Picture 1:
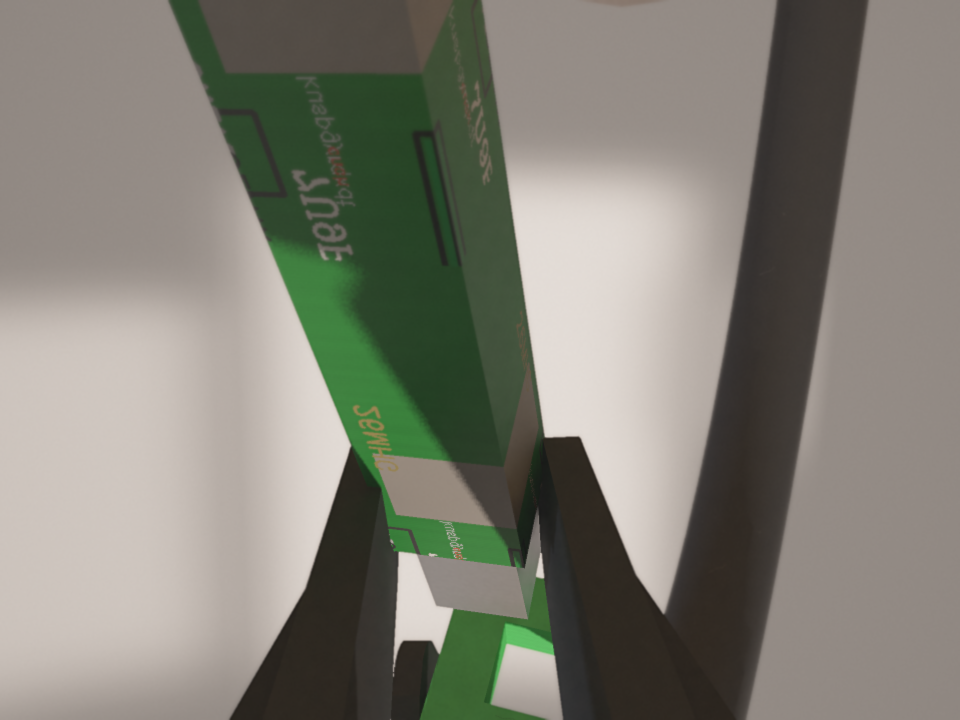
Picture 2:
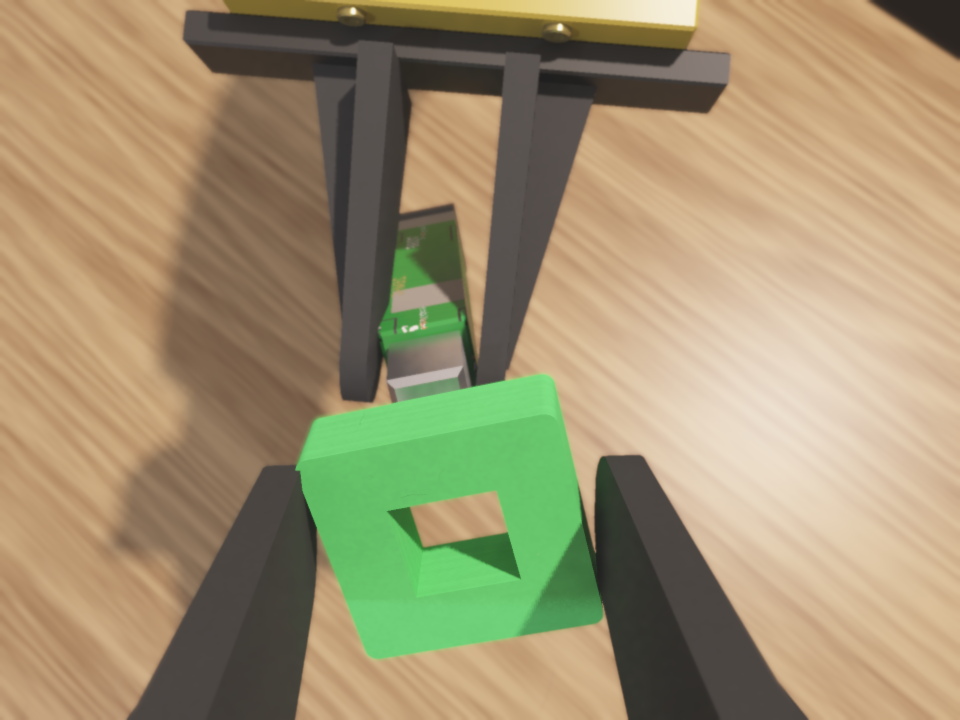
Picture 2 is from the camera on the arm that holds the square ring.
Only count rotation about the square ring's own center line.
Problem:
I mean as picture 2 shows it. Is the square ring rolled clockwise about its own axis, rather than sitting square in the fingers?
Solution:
No

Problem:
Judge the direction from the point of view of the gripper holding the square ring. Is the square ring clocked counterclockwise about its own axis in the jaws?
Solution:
Yes

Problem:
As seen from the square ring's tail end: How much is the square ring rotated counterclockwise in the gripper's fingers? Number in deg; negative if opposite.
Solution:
13

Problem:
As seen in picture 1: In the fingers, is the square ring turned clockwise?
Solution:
Yes
